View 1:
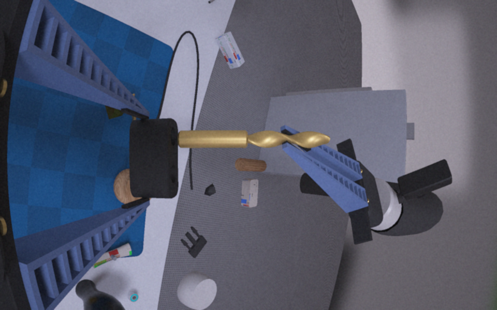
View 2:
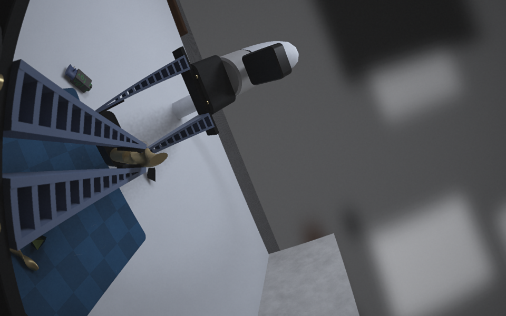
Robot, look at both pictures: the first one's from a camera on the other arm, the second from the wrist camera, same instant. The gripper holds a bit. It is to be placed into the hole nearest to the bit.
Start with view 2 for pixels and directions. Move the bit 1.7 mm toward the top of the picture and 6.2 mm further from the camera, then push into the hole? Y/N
No. Swing the bit's rear end 4 deg further from the camera, pivoting on its leading end. Then make that move, and guide it straight in.
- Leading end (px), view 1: (178, 139)
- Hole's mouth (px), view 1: (173, 136)
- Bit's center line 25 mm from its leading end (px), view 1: (215, 139)
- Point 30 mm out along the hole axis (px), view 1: (217, 135)
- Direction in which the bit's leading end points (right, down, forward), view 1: [-1.00, 0.00, -0.07]
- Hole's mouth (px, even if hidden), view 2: (121, 152)
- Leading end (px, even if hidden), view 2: (115, 154)
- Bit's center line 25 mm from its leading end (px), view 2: (122, 155)
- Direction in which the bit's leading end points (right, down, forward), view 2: [-0.69, -0.03, 0.73]
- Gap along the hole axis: 2.2 mm
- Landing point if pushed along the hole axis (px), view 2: (115, 154)
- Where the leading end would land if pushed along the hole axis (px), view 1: (175, 139)

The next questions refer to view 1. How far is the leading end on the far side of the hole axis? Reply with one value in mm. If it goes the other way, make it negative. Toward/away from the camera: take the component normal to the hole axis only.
+6.1
